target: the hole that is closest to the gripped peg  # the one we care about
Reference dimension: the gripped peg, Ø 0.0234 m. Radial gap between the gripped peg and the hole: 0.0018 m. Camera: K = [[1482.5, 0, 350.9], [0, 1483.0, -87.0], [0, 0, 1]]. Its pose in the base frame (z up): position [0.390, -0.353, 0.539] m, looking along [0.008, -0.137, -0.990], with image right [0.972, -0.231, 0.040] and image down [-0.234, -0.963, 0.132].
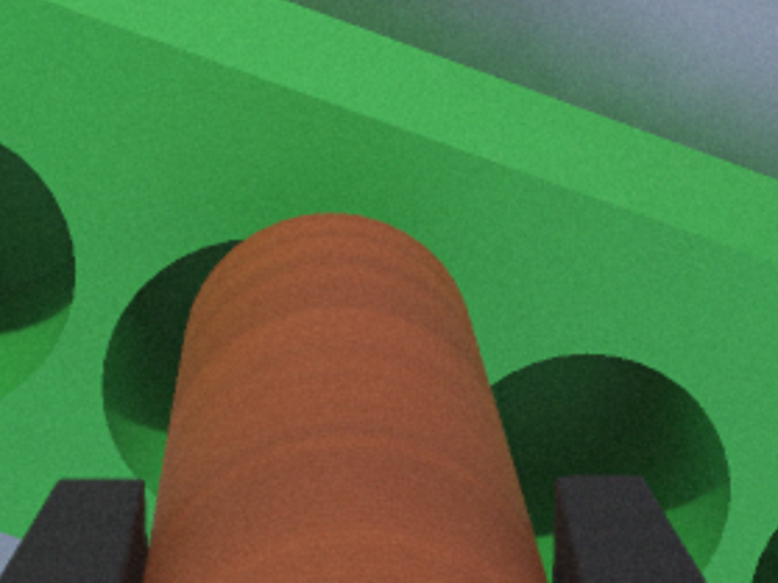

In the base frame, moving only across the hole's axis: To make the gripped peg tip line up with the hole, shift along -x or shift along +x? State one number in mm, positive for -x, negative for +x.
8
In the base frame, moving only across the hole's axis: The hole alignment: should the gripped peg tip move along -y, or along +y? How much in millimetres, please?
-y, 6 mm
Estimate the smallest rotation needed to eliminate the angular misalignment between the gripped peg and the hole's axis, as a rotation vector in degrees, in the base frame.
[0, 0, 0]
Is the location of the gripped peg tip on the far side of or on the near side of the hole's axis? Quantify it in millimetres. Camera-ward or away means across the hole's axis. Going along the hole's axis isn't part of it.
Near side, 8 mm
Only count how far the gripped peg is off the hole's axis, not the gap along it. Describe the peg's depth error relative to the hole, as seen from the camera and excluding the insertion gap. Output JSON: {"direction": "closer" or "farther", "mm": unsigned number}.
{"direction": "closer", "mm": 8}
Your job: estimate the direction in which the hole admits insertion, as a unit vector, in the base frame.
[0.00, 0.00, -1.00]
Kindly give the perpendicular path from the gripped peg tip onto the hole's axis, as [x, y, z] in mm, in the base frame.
[-7.8, -5.9, 0.0]
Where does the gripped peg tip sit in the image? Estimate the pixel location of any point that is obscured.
(328, 342)
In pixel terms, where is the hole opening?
(256, 386)
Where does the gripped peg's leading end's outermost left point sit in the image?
(210, 343)
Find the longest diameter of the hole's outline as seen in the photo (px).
308 px
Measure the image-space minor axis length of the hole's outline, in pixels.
289 px
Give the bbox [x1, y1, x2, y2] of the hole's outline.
[102, 238, 409, 529]
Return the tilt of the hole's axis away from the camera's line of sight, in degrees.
25.3°
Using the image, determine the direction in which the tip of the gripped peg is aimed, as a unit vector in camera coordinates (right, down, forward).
[-0.04, -0.13, 0.99]
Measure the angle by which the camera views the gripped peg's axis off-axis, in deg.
23.7°
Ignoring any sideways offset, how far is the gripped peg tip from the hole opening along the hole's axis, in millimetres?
8 mm
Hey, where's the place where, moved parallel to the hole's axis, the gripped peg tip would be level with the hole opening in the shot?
(326, 303)
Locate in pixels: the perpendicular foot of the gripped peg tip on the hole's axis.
(253, 430)
